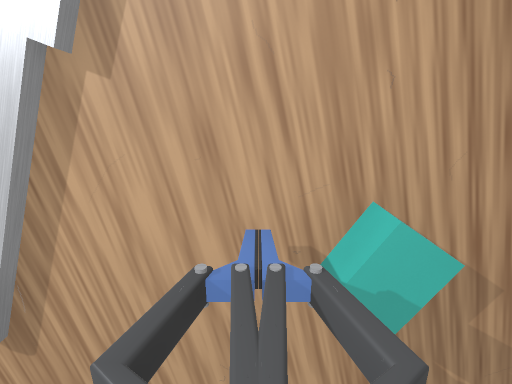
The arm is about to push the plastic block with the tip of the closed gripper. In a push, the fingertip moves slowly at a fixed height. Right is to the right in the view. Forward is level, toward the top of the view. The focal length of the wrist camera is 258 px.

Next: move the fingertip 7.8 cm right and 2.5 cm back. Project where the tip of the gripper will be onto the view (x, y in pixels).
(397, 278)

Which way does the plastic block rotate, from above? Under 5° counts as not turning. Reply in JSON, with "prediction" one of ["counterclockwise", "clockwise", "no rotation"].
{"prediction": "counterclockwise"}

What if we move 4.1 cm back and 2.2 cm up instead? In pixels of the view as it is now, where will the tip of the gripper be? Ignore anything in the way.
(258, 331)

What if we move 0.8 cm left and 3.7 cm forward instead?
(241, 168)

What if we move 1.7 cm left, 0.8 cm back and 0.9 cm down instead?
(227, 242)
